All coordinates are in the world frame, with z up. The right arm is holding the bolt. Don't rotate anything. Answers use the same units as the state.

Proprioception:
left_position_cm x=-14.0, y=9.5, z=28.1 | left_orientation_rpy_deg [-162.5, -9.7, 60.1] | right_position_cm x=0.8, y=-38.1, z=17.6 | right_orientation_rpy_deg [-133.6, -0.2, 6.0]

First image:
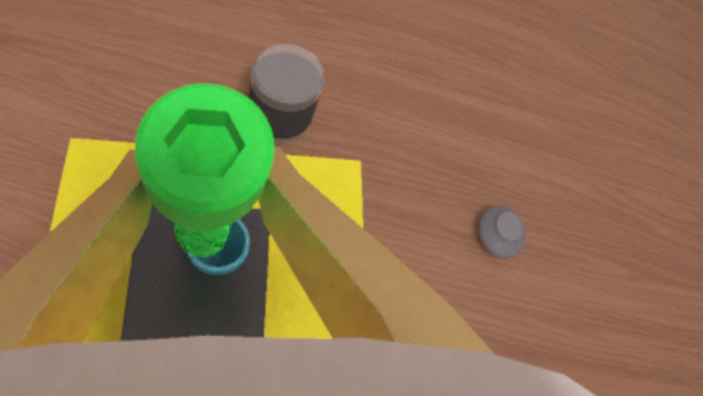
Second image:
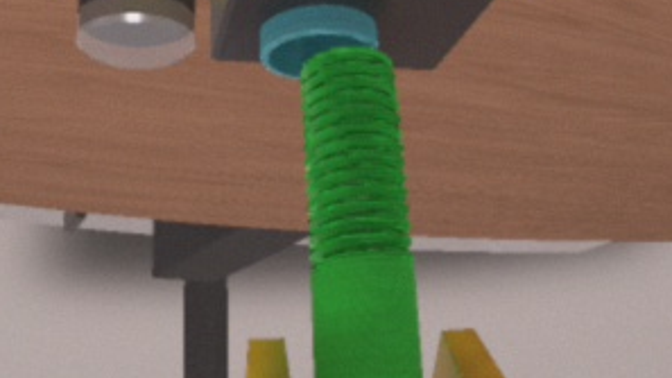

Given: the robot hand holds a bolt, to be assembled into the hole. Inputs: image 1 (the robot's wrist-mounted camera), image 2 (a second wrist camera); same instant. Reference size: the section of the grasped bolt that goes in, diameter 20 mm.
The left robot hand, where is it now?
x=-14.0, y=9.5, z=28.1
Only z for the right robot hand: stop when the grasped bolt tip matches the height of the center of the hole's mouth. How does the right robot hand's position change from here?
x=0.0, y=0.0, z=-0.1
